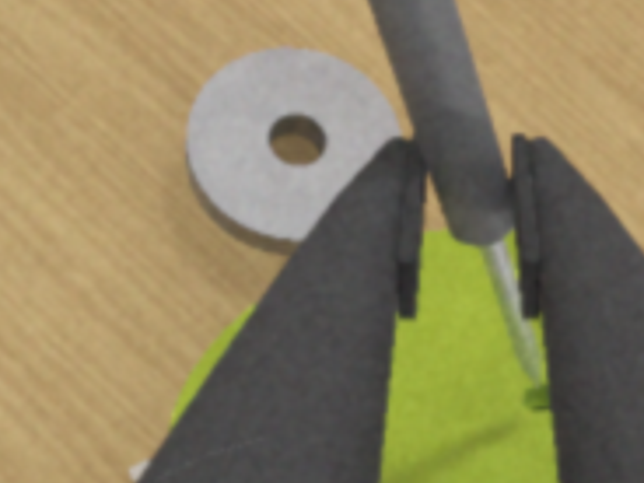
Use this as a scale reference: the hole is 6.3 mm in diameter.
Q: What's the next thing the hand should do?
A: Swing the grasped part's tail end 8.1° right, pivoting on its tip. Shift the grasped part 3 mm away from the camera. Then slide it straight in.
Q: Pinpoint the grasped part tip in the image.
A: [538, 386]
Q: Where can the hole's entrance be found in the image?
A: [540, 396]
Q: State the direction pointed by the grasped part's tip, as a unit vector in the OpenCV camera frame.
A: [0.27, 0.82, 0.51]
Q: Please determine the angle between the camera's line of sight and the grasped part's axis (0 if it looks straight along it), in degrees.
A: 47.7
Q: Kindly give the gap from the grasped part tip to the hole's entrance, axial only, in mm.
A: 5
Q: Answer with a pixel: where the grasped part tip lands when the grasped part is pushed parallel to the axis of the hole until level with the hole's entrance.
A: [541, 409]
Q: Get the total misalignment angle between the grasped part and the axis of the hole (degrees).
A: 8.1
